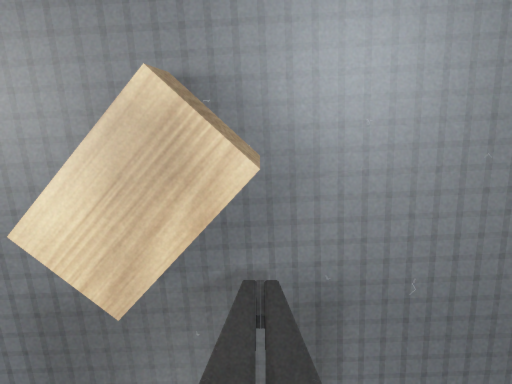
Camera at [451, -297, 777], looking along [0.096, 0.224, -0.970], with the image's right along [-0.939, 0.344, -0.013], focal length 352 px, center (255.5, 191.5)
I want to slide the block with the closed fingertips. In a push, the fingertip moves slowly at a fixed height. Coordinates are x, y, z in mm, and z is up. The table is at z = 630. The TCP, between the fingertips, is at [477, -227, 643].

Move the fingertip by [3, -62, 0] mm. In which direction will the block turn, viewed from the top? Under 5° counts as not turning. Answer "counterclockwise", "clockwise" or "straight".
counterclockwise
